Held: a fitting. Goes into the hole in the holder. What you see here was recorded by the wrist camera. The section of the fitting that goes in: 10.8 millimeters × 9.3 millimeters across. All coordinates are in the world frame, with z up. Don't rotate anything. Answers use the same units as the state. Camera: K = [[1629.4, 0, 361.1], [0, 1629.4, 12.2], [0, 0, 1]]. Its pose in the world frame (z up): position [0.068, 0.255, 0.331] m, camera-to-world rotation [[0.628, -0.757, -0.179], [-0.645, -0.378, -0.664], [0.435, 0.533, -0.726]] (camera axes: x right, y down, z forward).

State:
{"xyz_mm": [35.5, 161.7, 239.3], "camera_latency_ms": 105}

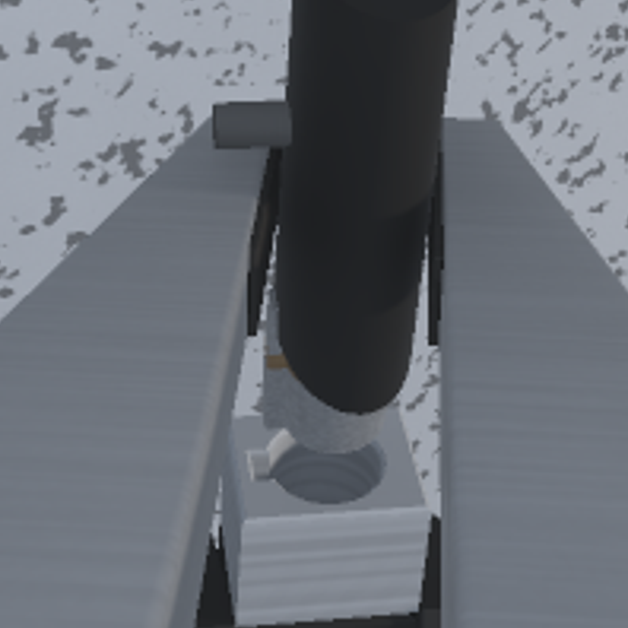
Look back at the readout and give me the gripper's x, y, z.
[35.5, 161.7, 239.3]

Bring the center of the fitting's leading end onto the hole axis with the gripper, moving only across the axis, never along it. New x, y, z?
[35.4, 161.9, 239.3]

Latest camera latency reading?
105 ms
